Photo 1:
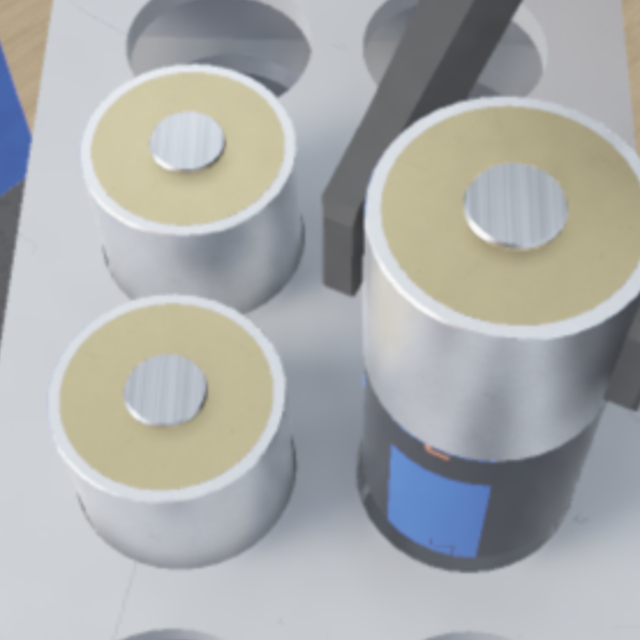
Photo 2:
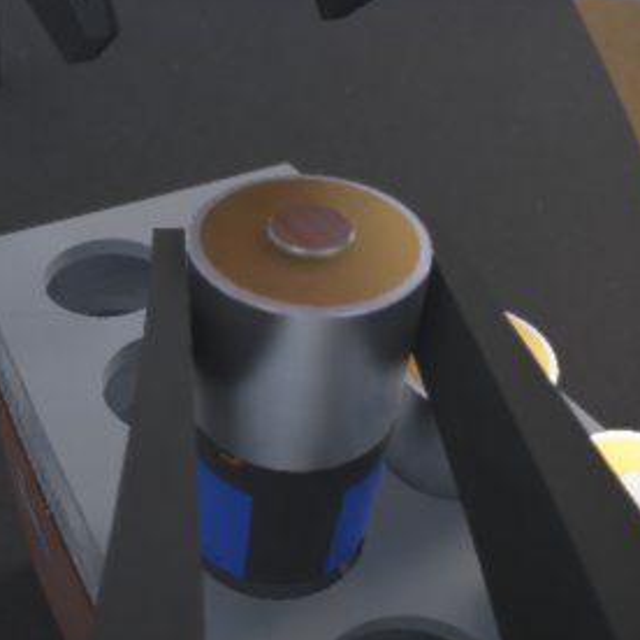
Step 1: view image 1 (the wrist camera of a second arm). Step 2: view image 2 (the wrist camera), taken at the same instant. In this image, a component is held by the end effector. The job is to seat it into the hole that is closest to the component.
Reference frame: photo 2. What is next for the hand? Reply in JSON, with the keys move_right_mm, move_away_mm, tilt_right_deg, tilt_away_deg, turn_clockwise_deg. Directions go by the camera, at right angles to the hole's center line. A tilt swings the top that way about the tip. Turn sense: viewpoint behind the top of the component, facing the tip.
{"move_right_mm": 0.4, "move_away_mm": 0.3, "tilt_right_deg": 0, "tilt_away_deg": 0, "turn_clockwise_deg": 0}
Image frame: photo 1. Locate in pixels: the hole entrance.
[465, 470]
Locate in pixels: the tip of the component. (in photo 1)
[470, 457]
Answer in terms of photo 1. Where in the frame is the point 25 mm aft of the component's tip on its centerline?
[485, 375]
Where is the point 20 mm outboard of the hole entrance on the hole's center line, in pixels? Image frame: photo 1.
[476, 409]
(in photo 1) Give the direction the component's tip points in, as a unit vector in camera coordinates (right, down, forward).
[-0.03, 0.43, 0.90]
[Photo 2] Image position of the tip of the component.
[276, 509]
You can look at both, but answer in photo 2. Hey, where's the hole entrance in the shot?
[276, 522]
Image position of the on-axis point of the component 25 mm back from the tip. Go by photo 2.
[289, 419]
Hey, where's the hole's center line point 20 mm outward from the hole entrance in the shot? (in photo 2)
[286, 456]
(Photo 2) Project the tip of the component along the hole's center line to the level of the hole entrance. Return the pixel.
[274, 523]
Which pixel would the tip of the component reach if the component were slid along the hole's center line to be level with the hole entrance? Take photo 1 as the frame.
[468, 470]
